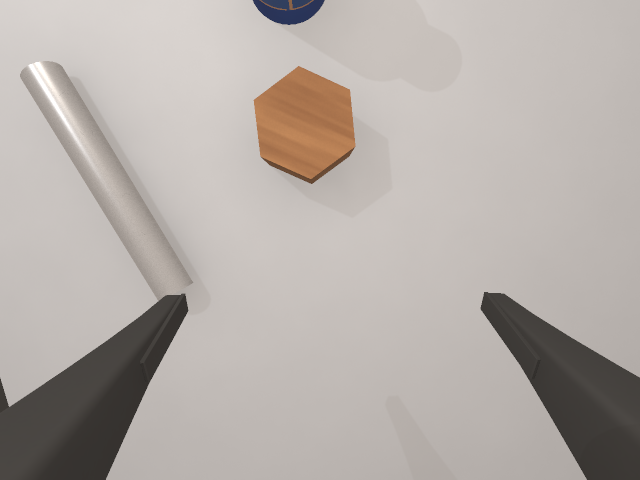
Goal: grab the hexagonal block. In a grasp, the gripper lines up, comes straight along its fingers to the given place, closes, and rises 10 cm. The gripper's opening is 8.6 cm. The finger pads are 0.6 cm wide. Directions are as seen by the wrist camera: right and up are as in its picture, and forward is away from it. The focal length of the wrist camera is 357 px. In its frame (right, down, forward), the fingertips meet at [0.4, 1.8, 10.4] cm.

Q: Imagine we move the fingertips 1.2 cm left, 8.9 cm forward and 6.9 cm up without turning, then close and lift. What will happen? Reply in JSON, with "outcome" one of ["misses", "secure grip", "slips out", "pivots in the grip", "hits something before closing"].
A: {"outcome": "secure grip"}

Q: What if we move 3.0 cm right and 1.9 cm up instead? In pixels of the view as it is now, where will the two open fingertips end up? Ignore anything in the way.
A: [290, 236] and [584, 235]

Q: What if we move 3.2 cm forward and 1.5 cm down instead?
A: [219, 326] and [444, 325]

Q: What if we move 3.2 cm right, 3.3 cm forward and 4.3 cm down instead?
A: [302, 398] and [525, 396]

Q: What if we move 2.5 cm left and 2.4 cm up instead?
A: [100, 220] and [396, 219]

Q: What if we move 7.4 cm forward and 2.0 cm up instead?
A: [242, 235] and [414, 235]

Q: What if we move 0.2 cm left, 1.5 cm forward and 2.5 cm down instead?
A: [199, 367] and [456, 365]

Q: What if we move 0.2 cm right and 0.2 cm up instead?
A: [194, 294] and [489, 293]

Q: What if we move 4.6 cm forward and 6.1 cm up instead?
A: [228, 136] and [432, 136]
